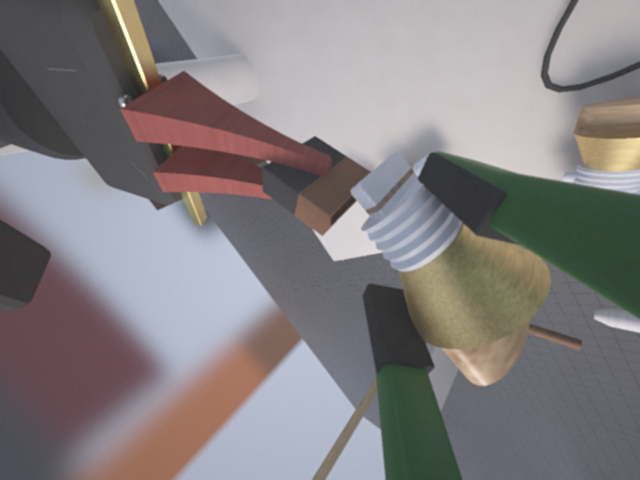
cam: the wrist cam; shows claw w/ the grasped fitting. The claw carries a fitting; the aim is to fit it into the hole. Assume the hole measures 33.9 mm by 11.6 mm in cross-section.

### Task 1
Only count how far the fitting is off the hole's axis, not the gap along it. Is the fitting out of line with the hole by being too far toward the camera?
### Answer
Yes

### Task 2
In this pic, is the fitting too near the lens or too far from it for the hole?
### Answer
Too near

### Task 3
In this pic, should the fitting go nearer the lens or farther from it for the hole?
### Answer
Farther

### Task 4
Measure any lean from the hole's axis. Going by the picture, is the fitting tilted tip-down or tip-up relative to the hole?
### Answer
tip-up

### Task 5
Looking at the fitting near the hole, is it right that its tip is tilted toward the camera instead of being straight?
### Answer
Yes

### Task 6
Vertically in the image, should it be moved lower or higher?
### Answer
Lower
